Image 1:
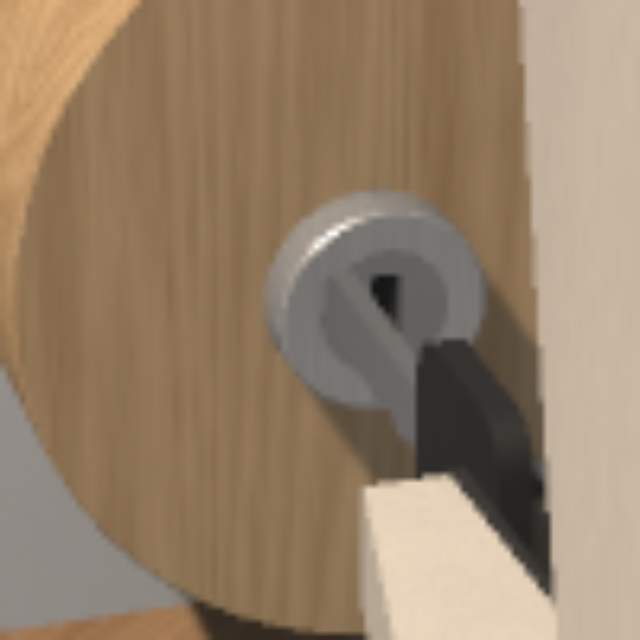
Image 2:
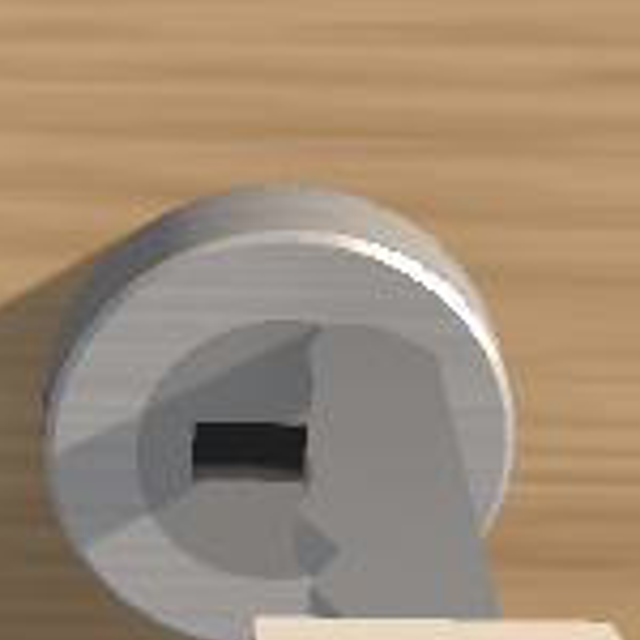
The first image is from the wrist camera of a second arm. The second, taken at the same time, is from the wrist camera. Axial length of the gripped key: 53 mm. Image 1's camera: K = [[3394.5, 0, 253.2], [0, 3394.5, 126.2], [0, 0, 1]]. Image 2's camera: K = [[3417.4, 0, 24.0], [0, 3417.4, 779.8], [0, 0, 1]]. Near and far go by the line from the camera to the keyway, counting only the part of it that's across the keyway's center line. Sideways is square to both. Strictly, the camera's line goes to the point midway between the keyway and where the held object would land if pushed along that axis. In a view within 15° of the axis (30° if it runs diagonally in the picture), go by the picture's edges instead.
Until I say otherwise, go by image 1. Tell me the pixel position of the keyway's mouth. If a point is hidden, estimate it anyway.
[384, 312]
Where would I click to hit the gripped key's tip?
[333, 294]
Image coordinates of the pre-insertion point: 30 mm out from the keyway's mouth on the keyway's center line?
[488, 445]
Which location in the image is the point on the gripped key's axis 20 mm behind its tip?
[395, 381]
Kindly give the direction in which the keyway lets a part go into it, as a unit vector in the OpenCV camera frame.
[-0.28, -0.36, 0.89]
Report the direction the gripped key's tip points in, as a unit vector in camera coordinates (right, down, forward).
[-0.27, -0.36, 0.89]
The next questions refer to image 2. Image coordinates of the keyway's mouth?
[280, 452]
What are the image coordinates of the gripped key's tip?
[347, 346]
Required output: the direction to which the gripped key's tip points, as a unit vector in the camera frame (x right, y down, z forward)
[0.00, -0.52, 0.85]
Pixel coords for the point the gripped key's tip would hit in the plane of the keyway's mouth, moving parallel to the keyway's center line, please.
[346, 345]
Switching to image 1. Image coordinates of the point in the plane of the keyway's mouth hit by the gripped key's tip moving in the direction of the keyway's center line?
[332, 293]
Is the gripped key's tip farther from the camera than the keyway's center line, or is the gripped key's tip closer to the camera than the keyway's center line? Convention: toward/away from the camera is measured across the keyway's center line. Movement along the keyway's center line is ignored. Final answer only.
closer
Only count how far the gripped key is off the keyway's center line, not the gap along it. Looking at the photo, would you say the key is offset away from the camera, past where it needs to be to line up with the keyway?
No
